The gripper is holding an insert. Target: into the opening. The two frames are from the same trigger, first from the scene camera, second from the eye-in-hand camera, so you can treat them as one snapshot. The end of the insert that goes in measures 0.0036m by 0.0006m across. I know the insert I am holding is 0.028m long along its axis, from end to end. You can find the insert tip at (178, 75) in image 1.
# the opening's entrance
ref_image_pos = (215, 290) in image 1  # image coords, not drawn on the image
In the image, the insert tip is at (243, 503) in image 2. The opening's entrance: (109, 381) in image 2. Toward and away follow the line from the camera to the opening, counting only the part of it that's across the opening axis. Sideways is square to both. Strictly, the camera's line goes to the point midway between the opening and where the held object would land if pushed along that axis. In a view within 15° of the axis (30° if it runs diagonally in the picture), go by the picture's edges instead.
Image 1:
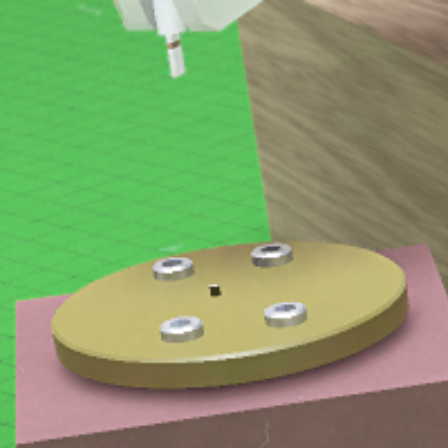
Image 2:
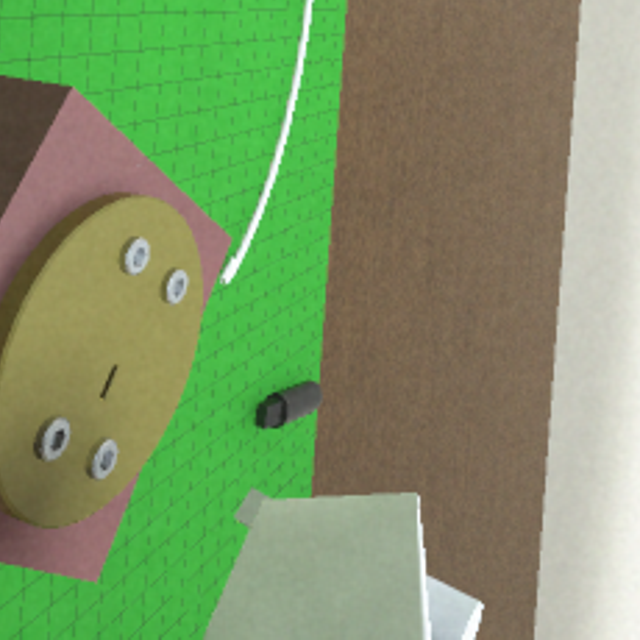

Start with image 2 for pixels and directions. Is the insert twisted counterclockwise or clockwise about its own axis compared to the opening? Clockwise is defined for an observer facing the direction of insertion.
Clockwise
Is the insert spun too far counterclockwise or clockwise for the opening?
Clockwise
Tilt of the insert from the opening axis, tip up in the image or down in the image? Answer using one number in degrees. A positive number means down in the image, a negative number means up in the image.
-8
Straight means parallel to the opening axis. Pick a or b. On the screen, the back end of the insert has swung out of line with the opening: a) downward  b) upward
a
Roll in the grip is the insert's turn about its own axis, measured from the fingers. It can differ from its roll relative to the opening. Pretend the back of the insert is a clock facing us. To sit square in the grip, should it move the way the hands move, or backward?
It should move the way the hands move, 15°.
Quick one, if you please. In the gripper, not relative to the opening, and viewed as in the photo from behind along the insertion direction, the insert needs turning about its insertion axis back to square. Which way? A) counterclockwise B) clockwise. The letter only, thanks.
B
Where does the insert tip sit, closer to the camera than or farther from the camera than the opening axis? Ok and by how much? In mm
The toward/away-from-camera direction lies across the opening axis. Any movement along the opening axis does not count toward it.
Closer, 0.3 mm
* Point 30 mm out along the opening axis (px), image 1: (173, 33)
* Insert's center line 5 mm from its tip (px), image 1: (172, 30)
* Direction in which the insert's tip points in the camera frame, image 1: [0.09, 0.95, 0.30]
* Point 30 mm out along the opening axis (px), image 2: (316, 448)
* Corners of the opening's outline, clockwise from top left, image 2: (114, 364), (118, 366), (104, 399), (100, 397)
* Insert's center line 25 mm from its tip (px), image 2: (439, 617)
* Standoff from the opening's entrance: 23.4 mm
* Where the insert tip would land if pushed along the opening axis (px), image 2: (82, 445)
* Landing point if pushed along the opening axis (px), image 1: (210, 271)
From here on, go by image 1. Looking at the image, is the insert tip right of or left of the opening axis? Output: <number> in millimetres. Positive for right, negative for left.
-0.1
